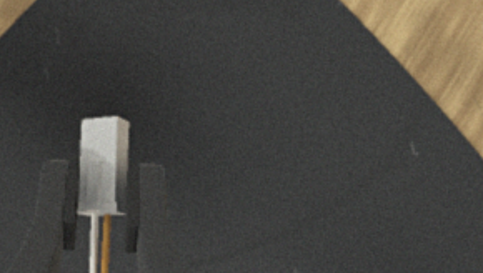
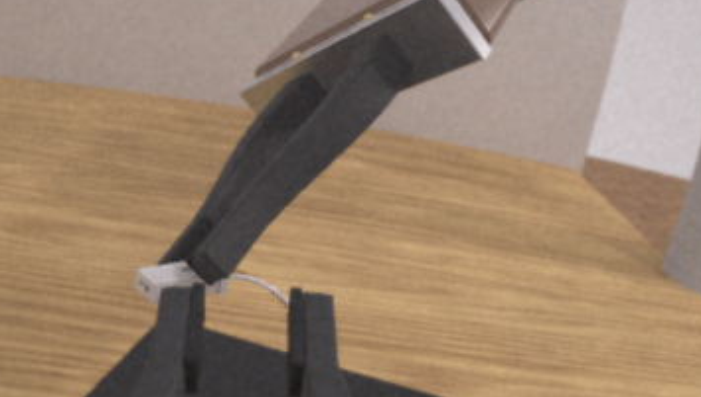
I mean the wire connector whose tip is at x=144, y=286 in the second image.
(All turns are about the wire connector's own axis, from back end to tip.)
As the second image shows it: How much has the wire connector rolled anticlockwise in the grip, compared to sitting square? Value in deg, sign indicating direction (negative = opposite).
-30

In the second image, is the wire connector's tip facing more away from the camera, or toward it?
Toward

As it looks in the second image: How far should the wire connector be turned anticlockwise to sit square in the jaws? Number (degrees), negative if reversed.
+30
